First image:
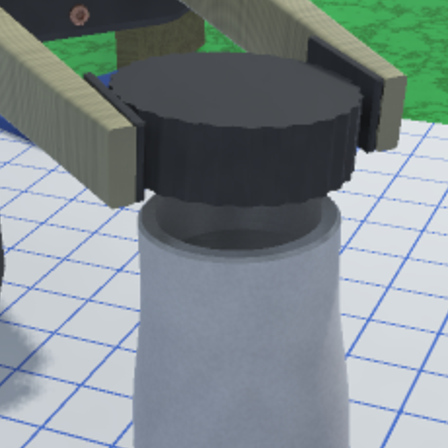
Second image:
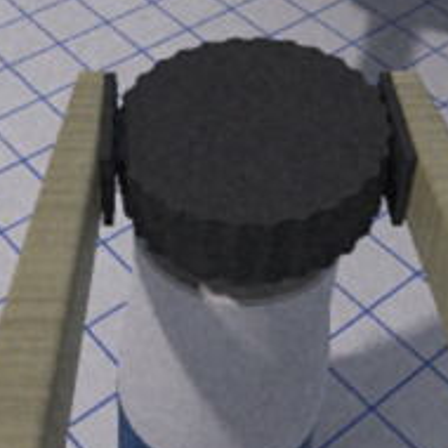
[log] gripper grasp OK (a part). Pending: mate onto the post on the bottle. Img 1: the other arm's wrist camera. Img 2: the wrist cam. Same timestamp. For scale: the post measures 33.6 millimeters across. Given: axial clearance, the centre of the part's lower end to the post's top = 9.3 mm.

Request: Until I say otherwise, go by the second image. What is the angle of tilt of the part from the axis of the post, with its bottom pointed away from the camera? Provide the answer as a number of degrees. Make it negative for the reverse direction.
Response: 1

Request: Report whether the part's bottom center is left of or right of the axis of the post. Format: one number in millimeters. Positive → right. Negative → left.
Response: 1.1

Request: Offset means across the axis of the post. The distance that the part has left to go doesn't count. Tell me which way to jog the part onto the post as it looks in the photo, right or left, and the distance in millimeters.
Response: Left, 1.1 millimeters

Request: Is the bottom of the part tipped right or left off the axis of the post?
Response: Right

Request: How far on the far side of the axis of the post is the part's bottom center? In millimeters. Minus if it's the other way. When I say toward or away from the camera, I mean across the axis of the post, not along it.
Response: -0.6

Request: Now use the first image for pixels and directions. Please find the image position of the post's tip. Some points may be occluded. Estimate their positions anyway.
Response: [238, 211]

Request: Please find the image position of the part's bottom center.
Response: [230, 159]

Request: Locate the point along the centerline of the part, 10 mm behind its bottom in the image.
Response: [234, 99]

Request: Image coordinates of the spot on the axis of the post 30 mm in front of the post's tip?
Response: [236, 33]

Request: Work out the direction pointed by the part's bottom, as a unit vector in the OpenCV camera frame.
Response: [-0.04, 0.89, 0.45]

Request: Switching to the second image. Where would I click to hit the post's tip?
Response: [238, 217]

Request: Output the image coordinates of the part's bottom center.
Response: [250, 180]

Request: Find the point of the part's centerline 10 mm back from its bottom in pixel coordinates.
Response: [250, 132]

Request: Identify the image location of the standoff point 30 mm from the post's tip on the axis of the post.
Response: [255, 71]

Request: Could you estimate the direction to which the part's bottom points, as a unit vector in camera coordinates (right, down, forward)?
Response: [0.06, 0.72, 0.69]

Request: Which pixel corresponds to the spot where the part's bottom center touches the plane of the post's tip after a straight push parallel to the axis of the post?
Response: [245, 221]

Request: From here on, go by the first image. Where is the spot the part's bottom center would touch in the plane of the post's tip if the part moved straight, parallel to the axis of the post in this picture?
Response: [231, 211]

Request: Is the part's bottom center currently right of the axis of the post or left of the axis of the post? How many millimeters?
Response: Left, 1.2 mm

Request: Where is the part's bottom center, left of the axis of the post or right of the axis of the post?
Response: Left
